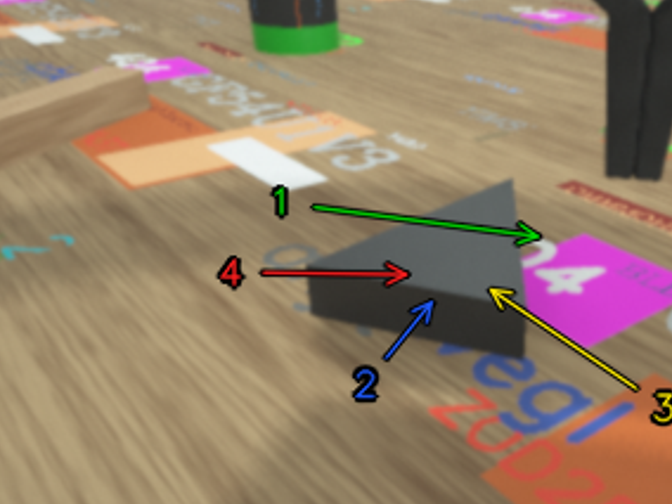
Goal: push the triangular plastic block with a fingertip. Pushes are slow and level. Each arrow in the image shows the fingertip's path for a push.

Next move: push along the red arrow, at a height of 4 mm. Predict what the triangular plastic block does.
It slides, and turns counterclockwise by about 20° (seen from above).
